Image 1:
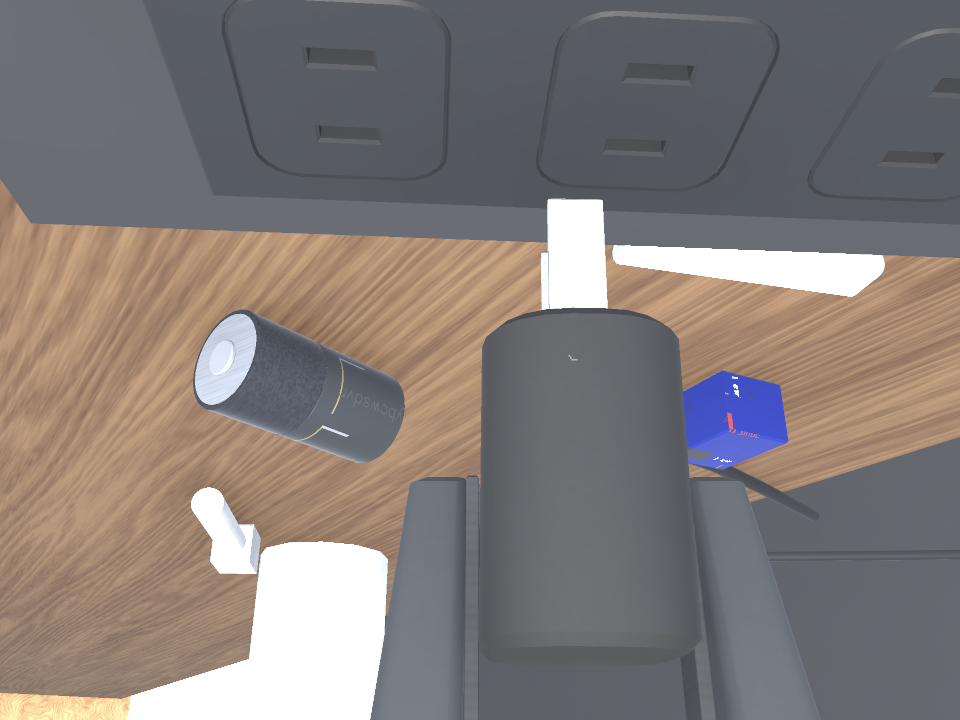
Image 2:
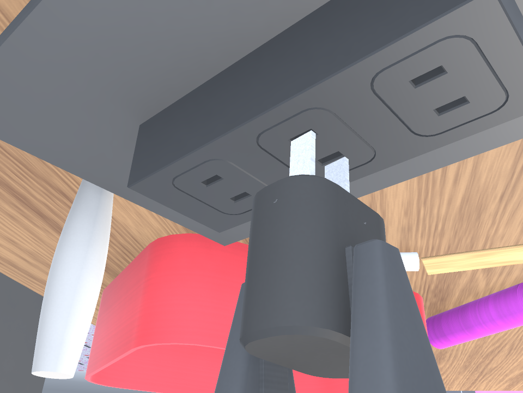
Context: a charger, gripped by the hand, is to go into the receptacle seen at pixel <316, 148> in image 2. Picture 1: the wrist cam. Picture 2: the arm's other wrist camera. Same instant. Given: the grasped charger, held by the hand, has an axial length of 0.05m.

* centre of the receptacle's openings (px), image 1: (647, 113)
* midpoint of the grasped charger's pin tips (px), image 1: (569, 228)
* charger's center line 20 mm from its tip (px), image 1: (574, 381)
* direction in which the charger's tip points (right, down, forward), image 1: [0.01, -0.93, 0.38]
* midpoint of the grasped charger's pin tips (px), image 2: (320, 149)
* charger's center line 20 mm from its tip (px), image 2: (319, 220)
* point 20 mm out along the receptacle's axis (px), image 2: (318, 212)
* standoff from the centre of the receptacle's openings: 10 mm
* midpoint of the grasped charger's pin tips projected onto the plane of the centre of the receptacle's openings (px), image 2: (319, 118)
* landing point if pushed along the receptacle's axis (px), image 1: (566, 163)
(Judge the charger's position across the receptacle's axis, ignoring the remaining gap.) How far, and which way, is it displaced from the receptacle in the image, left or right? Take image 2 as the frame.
1 mm right
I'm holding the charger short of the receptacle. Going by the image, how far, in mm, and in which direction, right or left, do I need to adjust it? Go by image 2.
1 mm, left
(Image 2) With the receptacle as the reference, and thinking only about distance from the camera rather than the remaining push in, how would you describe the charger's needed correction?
Further from the camera
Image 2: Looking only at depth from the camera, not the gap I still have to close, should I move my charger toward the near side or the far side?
Toward the far side.
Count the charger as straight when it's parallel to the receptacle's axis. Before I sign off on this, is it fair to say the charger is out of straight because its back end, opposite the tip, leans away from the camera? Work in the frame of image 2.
No
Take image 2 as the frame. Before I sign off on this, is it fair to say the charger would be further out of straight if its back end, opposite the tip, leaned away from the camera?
No
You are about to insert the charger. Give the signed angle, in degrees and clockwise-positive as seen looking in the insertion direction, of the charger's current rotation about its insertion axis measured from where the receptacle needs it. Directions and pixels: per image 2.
-3°
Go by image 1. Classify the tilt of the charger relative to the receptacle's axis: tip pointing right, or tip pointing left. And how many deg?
1 degree right
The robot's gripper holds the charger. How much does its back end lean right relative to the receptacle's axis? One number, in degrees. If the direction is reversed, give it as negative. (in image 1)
-1
